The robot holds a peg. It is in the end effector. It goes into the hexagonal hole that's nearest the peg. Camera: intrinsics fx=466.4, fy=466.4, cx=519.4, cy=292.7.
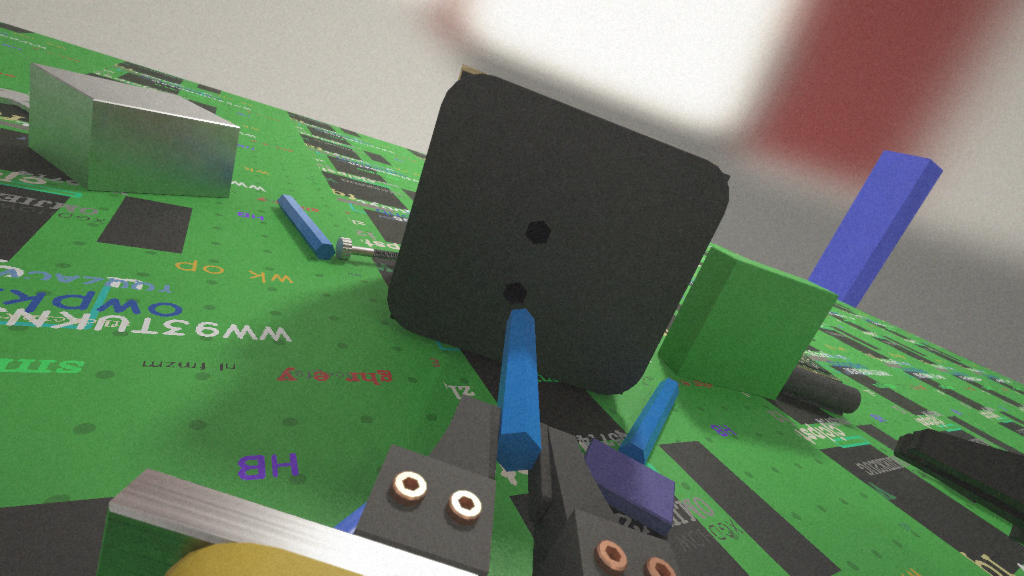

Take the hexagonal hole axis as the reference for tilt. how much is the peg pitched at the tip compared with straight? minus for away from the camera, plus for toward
-3°

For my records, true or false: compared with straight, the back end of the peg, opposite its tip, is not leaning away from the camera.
True

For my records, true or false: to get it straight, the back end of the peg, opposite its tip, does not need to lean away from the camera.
False

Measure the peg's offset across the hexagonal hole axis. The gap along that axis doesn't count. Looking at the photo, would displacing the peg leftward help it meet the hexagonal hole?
Yes

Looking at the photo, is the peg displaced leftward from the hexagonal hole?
No

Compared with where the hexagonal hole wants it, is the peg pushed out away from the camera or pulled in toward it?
Pushed out
